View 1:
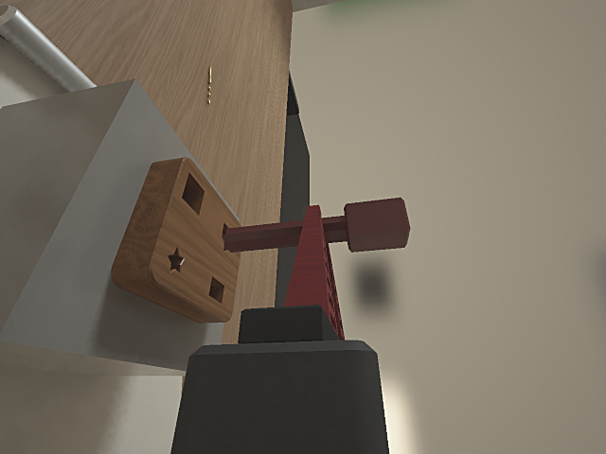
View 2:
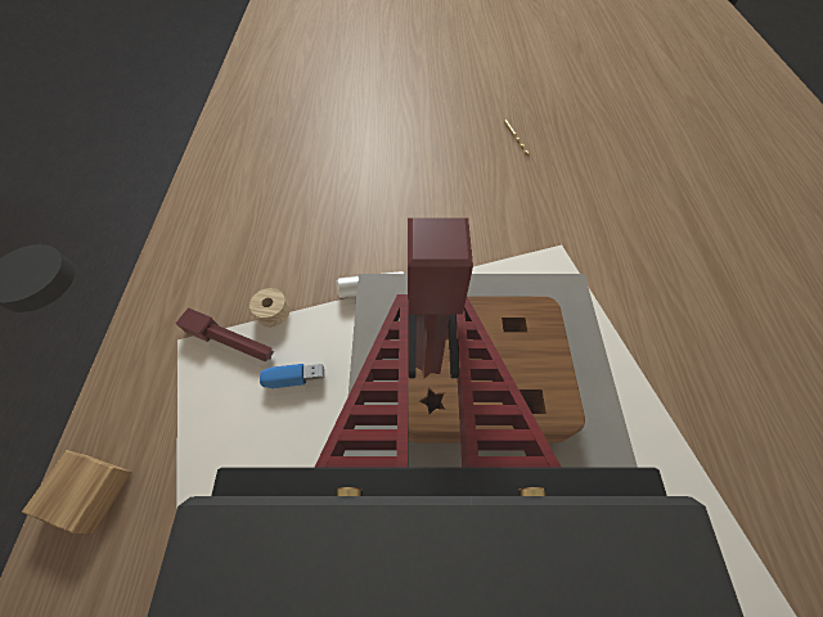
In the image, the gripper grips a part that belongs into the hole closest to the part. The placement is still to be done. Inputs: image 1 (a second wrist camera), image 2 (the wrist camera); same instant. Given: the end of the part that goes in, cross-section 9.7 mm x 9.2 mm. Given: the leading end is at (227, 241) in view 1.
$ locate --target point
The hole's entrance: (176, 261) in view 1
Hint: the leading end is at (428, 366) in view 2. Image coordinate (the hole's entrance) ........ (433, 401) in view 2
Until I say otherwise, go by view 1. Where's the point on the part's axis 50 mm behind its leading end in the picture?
(357, 227)
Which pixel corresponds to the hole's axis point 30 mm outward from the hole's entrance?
(247, 255)
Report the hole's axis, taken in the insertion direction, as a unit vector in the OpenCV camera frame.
[-0.98, 0.09, 0.18]
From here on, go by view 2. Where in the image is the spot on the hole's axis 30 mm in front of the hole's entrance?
(438, 373)
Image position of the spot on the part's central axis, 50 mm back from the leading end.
(435, 284)
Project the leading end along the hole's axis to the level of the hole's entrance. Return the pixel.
(426, 387)
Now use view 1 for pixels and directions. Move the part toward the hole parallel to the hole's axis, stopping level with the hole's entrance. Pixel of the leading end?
(176, 245)
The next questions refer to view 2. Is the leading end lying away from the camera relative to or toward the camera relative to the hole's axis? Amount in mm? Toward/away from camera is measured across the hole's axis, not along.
away, 5.2 mm
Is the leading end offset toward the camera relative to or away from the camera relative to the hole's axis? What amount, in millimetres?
away, 5.2 mm
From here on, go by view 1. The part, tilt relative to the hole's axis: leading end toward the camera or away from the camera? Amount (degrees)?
0°
